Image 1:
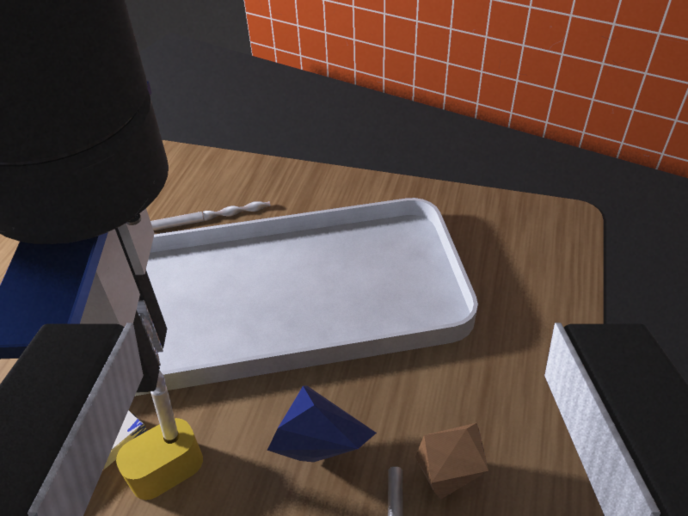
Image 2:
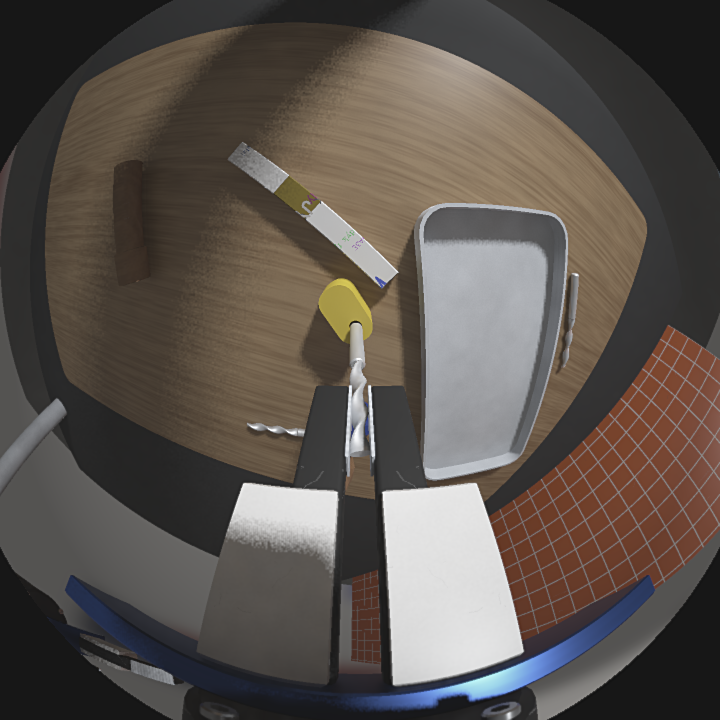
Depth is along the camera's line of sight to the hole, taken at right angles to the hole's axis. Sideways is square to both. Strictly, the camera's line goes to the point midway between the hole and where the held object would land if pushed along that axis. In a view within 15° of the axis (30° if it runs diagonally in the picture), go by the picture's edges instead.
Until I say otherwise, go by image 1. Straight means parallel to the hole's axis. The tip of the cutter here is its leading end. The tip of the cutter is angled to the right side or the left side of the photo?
It is angled to the left side.
